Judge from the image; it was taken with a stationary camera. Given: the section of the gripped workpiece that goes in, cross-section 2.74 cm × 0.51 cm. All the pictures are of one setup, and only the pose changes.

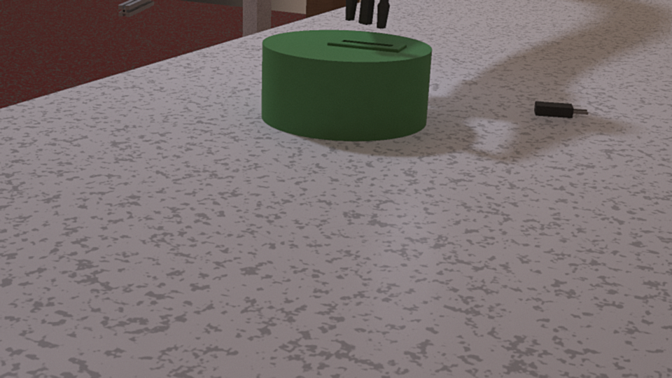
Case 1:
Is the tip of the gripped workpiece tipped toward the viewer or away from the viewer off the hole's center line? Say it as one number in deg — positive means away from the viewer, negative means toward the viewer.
0.9

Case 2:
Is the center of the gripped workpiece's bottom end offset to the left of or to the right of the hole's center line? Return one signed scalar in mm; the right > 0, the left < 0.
-2

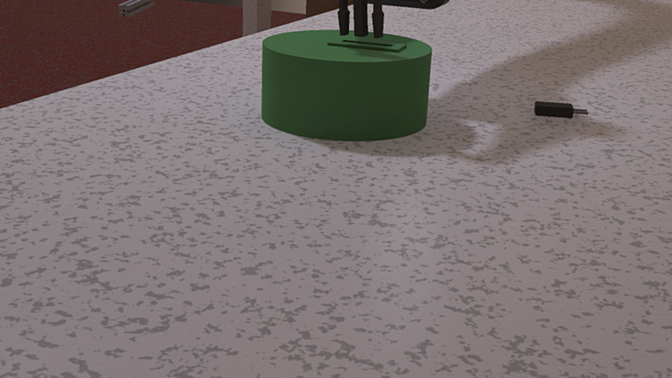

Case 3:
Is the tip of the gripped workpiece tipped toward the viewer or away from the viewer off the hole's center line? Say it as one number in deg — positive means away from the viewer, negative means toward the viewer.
-0.8

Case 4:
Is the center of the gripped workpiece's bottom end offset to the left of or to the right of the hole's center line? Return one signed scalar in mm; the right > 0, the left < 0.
-3

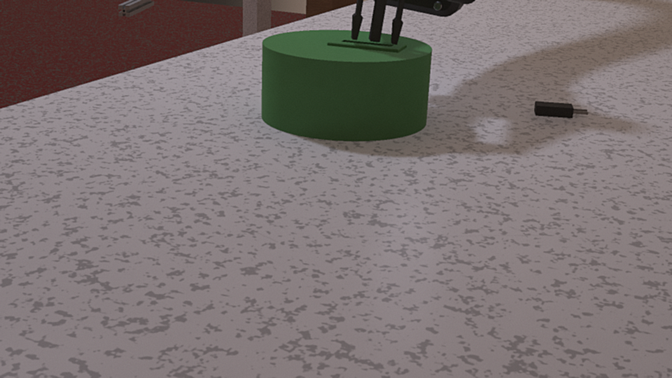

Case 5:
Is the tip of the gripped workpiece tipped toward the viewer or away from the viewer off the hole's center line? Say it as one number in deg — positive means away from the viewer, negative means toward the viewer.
2.3

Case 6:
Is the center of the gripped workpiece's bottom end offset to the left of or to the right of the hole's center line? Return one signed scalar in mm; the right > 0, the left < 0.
4

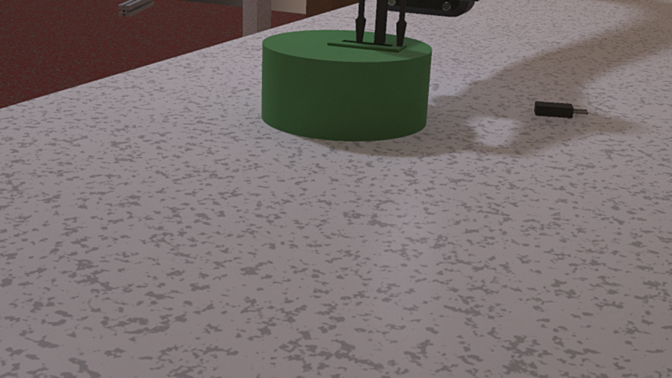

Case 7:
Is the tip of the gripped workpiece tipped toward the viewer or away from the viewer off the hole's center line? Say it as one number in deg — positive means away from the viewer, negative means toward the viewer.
0.2

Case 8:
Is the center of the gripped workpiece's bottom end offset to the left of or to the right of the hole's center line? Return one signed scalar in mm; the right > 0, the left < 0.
7

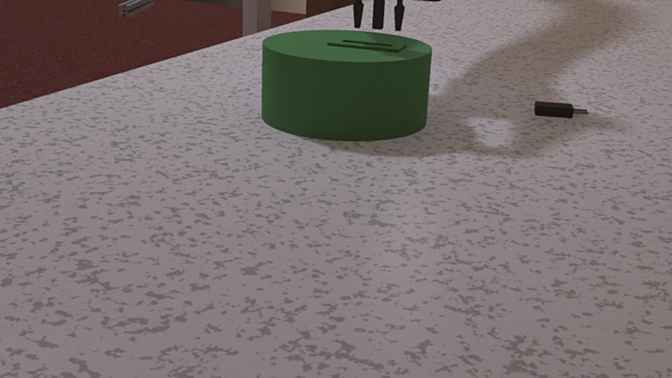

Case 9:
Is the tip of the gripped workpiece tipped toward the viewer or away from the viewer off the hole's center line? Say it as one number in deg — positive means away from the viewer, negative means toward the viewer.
0.0

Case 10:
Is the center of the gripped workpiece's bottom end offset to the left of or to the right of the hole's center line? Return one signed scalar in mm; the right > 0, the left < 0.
5

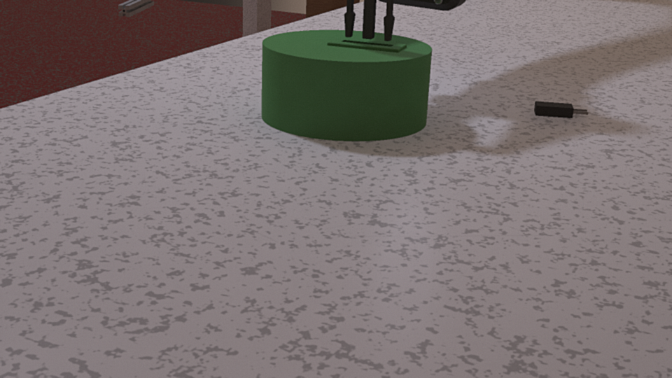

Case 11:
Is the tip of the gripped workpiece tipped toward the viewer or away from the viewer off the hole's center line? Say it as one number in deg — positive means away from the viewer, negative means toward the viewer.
0.0

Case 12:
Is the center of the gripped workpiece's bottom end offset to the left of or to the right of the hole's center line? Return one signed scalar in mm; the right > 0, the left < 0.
0

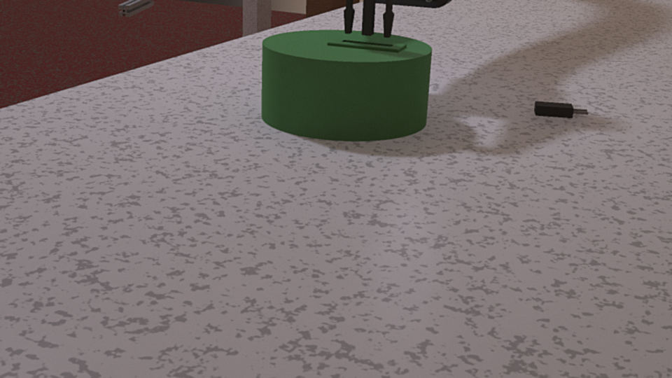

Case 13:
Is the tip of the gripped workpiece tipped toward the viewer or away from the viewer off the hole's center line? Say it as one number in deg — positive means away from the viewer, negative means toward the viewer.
0.0

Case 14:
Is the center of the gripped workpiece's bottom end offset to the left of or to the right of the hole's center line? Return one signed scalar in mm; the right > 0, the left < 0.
0

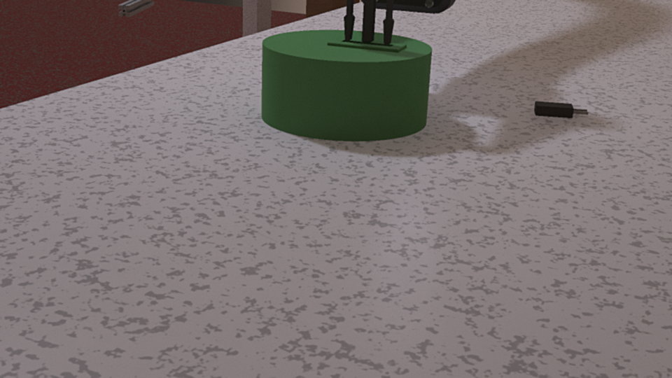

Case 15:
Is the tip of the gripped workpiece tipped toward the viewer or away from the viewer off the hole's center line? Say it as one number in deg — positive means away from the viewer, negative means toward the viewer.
-0.2

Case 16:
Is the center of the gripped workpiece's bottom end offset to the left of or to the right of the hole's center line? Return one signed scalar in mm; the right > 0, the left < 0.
0
